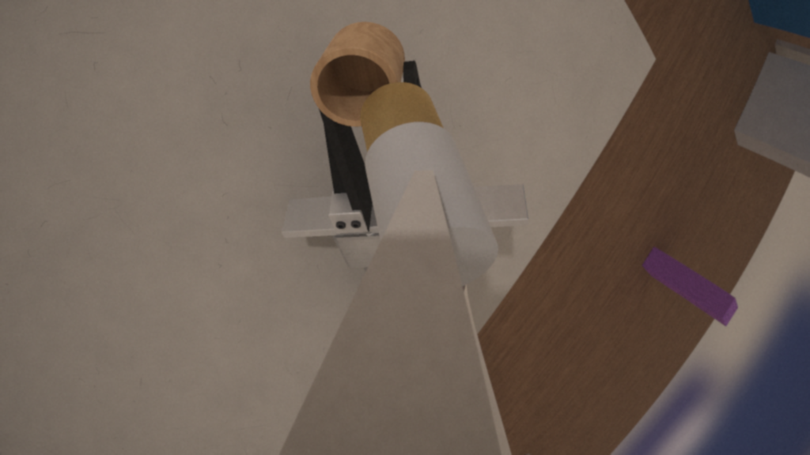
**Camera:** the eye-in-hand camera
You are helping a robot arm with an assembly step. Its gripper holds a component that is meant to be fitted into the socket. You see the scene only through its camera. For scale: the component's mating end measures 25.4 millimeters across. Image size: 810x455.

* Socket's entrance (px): (353, 88)
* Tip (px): (396, 111)
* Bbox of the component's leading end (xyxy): [361, 82, 430, 138]
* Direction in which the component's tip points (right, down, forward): [-0.20, -0.76, 0.61]
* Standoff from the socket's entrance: 6.3 mm
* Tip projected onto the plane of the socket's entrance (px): (398, 103)
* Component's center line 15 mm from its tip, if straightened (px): (392, 134)

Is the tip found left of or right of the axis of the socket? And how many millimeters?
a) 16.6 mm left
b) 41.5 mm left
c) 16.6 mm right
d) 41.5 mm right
c

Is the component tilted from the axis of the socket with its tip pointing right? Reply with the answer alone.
No

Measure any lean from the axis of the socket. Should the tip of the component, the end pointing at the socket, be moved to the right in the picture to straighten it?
Yes

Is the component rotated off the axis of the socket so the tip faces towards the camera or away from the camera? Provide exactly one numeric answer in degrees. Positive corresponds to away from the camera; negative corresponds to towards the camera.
-3.2

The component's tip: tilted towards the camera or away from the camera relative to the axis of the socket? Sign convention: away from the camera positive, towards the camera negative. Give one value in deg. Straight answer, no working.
-3.2

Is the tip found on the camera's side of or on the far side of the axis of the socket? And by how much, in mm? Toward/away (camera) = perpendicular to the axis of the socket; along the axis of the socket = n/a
0.7 mm to the far side
